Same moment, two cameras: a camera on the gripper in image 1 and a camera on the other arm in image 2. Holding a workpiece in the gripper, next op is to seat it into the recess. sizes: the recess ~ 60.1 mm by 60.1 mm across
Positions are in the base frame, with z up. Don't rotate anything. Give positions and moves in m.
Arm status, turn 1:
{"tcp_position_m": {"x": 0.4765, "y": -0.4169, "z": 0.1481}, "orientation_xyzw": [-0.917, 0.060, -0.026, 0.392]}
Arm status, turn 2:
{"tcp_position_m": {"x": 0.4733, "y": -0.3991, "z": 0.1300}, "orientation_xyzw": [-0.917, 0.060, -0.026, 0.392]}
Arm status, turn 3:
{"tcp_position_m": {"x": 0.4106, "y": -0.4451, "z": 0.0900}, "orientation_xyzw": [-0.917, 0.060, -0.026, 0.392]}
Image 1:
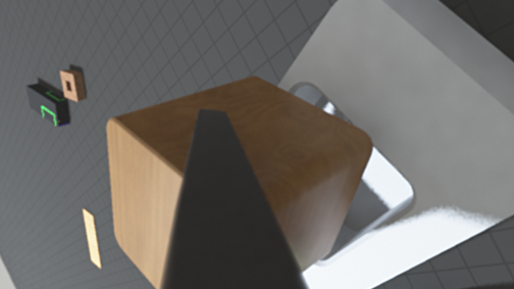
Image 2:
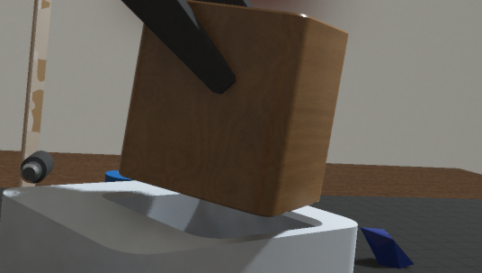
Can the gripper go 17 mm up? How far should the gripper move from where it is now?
{"x": 0.0000, "y": 0.0000, "z": 0.0170}
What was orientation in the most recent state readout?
[-0.917, 0.060, -0.026, 0.392]
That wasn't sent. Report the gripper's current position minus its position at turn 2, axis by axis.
{"x": -0.0627, "y": -0.0460, "z": -0.0400}
